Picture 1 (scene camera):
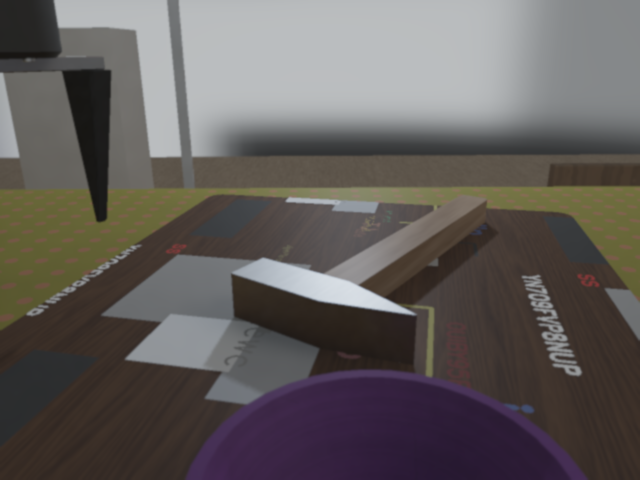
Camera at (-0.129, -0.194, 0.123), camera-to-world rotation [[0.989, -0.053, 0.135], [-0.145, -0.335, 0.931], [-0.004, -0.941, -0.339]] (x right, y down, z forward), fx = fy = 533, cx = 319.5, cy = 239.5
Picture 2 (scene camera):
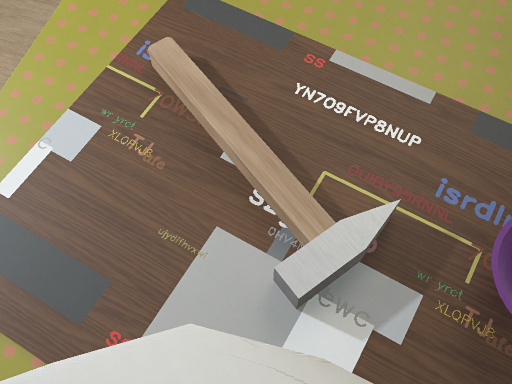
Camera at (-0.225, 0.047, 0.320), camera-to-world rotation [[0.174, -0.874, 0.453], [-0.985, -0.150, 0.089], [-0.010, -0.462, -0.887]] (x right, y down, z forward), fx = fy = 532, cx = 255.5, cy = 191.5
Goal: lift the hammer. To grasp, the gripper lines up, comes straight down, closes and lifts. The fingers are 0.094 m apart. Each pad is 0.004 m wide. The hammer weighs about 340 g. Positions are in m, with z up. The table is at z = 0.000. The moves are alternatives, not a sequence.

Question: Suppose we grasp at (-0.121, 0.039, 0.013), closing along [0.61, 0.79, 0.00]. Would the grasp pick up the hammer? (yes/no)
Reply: yes

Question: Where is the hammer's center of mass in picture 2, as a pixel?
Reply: (318, 237)

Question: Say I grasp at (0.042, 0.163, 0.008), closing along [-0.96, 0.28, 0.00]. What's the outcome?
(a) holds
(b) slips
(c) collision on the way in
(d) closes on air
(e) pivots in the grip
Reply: e

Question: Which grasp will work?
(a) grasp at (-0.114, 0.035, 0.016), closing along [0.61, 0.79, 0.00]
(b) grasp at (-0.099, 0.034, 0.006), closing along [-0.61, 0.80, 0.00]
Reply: (a)

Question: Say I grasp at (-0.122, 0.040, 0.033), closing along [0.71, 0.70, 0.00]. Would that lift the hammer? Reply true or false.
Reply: false

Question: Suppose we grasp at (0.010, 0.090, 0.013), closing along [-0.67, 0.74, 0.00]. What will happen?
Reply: It swings in the fingers, since they grip too far from its center of mass.

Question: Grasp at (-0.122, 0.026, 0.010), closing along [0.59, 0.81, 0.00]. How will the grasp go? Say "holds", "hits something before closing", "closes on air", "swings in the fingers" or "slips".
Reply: holds

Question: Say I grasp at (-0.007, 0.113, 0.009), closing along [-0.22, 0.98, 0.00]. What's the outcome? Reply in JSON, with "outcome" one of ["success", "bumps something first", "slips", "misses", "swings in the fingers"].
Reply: {"outcome": "swings in the fingers"}
